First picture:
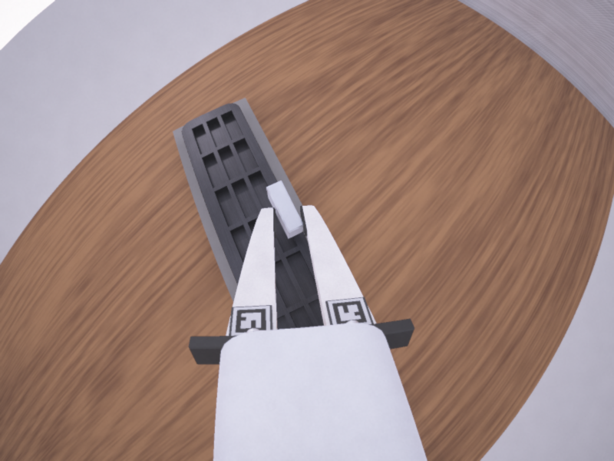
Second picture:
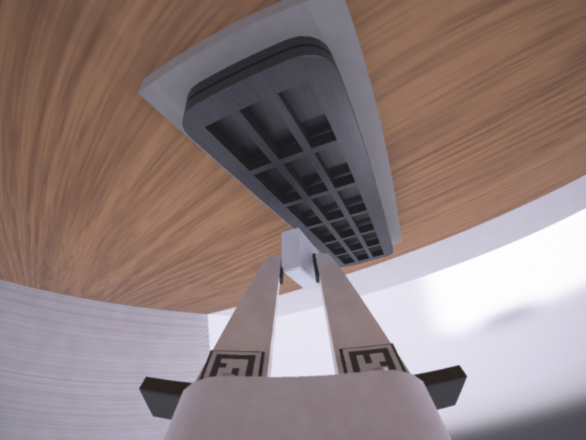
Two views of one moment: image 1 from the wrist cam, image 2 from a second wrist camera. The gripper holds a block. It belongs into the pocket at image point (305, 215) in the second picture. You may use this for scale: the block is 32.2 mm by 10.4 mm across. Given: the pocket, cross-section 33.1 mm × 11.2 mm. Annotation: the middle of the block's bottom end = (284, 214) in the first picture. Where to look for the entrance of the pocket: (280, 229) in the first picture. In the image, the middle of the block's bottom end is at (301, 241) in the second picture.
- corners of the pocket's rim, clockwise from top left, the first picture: (265, 214), (278, 207), (297, 246), (283, 252)
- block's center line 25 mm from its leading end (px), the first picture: (284, 205)
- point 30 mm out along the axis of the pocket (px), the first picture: (275, 215)
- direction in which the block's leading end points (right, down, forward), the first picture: [-0.08, 0.17, 0.98]
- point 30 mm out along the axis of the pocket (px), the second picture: (313, 263)
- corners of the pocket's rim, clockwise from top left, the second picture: (286, 207), (304, 201), (322, 222), (306, 227)
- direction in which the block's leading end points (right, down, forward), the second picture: [-0.03, -0.83, 0.56]
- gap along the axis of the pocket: 0.014 m
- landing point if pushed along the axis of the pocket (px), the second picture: (298, 220)
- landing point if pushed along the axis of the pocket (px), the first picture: (286, 221)
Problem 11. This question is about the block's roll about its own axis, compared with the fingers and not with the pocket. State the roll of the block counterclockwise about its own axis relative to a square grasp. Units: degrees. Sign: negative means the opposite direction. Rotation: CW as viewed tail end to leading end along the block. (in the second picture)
+22.4
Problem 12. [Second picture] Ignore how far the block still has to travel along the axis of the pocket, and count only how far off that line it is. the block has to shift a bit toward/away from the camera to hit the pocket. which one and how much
toward, 6 mm
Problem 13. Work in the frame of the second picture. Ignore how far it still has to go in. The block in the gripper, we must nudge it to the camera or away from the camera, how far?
To the camera, 6 mm.
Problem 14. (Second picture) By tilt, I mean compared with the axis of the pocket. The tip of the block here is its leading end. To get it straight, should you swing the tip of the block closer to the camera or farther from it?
closer
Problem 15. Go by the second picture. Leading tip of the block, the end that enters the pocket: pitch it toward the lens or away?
Toward the lens
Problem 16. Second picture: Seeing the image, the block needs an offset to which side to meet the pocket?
The right
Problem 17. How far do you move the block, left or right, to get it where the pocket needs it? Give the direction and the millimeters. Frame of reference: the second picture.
5 mm right
